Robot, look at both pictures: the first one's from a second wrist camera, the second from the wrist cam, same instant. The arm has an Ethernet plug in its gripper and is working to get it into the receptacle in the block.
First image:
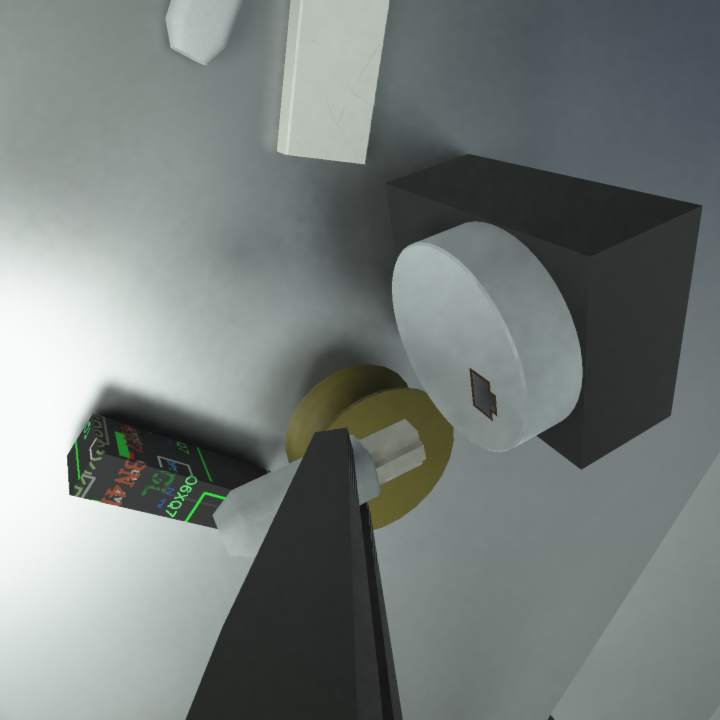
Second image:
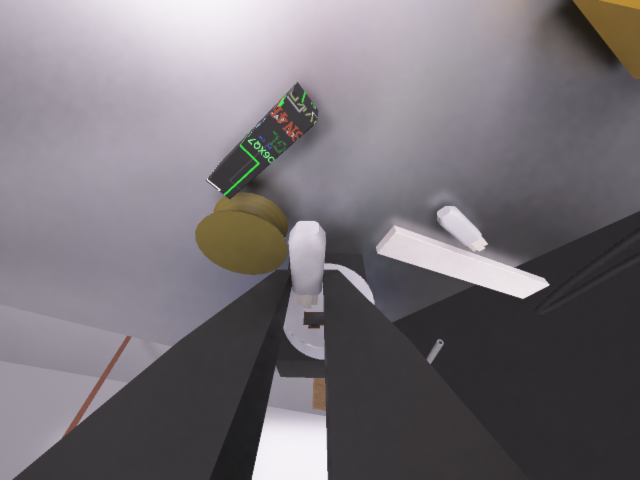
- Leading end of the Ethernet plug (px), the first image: (414, 441)
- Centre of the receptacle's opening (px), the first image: (481, 394)
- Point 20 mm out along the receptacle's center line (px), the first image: (422, 424)
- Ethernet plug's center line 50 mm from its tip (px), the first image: (241, 525)
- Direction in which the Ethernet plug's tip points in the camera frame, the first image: [0.88, -0.36, 0.32]
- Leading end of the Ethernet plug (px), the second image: (307, 299)
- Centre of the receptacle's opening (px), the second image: (314, 318)
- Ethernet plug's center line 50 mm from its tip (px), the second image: (307, 236)
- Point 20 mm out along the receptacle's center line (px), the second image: (313, 302)
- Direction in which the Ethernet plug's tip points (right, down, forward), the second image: [-0.04, 0.72, 0.69]
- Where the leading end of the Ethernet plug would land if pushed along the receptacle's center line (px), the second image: (308, 319)
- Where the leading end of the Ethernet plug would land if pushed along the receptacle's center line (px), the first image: (483, 405)
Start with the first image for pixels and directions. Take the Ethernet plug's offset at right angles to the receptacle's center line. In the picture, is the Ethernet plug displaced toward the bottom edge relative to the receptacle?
Yes
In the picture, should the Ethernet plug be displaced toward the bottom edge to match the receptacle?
No
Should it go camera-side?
Yes.
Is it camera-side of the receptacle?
No.
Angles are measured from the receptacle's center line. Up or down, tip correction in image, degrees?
Up 2°
